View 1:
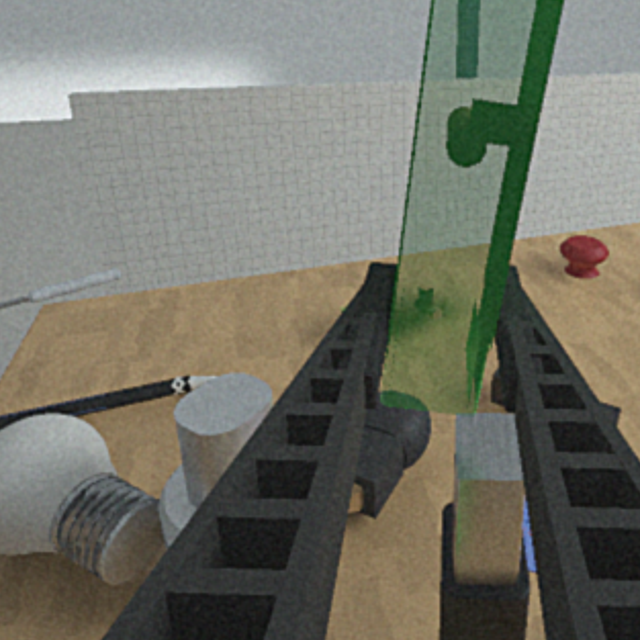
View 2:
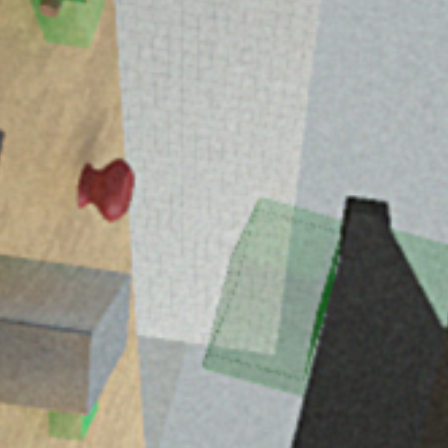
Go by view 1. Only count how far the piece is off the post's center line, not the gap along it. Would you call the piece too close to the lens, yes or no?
No
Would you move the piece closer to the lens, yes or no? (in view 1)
Yes
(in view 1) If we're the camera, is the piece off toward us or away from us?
away from us
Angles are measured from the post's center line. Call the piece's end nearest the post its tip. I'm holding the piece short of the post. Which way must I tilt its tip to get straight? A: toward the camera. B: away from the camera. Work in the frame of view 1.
A
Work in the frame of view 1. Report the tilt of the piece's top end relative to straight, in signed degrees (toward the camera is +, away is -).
+2°
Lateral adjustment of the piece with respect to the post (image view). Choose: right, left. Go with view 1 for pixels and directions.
Right
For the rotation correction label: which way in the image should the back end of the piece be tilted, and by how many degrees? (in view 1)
Left, 7°
